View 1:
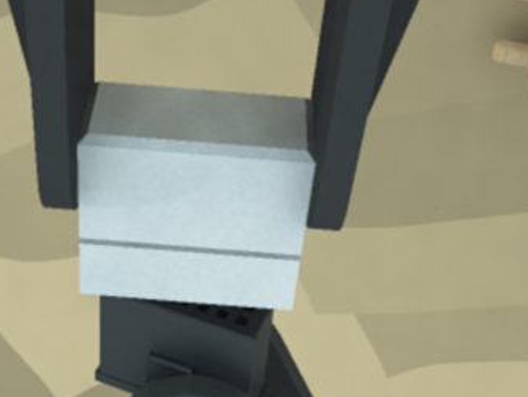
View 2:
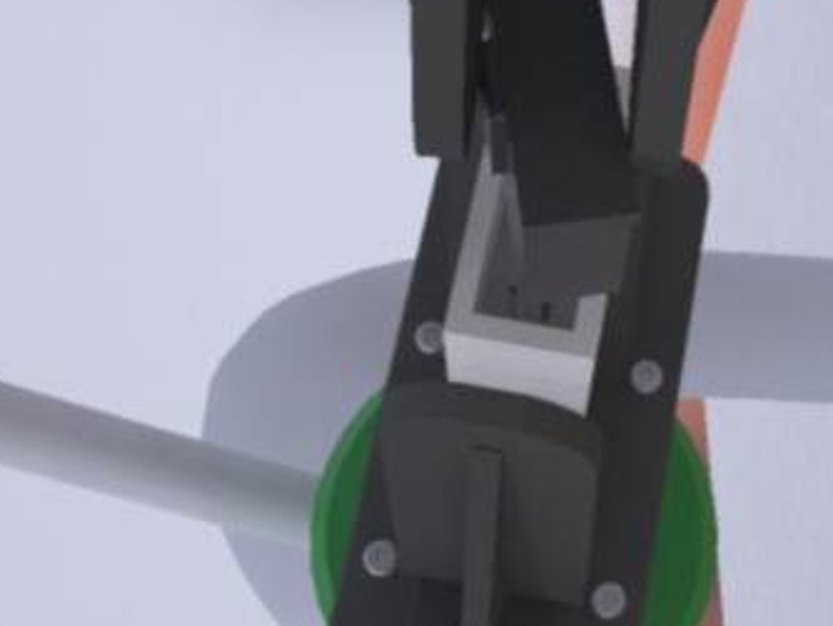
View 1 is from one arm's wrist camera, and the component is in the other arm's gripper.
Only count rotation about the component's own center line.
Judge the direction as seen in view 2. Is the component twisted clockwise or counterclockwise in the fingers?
Counterclockwise
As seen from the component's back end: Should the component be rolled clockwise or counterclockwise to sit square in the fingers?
Clockwise
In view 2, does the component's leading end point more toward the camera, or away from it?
Away
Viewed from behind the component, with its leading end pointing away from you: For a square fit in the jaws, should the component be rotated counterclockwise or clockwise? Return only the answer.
Clockwise
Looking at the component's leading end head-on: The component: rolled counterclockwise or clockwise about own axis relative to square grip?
Clockwise
